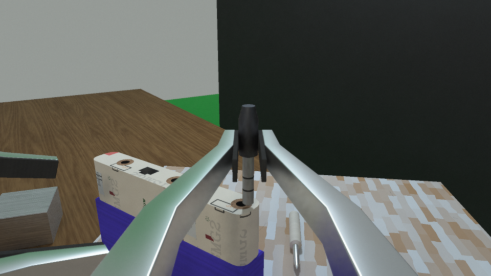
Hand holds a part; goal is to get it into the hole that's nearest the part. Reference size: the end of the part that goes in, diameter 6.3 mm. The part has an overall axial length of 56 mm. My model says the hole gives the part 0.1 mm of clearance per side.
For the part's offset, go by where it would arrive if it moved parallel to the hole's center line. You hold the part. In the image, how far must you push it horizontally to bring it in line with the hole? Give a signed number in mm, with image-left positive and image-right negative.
+3.8 mm

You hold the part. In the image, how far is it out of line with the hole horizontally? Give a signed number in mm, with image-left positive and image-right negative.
-3.8 mm

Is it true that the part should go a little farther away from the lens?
Yes

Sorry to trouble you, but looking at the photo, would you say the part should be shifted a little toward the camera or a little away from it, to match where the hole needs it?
away
